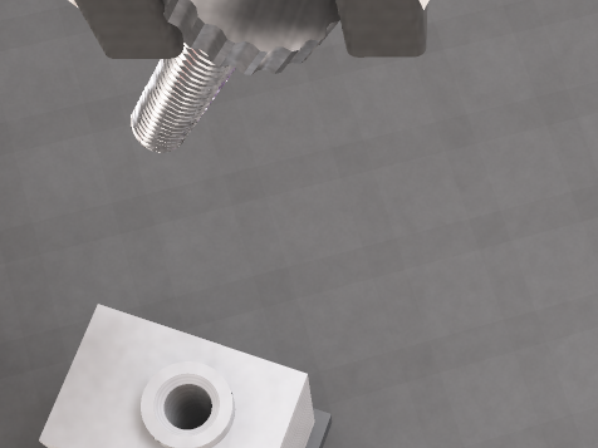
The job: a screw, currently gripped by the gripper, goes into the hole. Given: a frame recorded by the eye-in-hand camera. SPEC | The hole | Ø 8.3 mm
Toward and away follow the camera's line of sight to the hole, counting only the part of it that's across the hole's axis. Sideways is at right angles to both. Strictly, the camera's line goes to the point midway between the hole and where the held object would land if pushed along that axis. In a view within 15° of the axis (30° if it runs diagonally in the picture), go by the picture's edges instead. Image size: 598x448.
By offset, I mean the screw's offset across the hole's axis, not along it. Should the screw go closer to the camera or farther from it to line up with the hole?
Closer
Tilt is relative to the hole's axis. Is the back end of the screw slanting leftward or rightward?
It slants rightward.
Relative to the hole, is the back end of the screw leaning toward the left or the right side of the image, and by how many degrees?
Toward the right side, 15.6 degrees
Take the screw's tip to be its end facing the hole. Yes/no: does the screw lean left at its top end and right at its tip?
no
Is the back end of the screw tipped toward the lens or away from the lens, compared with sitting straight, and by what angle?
Toward the lens, 15.5°
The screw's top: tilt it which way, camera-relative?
Away from the camera.
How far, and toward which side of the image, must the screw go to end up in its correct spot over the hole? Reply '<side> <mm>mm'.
left 13mm
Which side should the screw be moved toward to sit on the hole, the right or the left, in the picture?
left
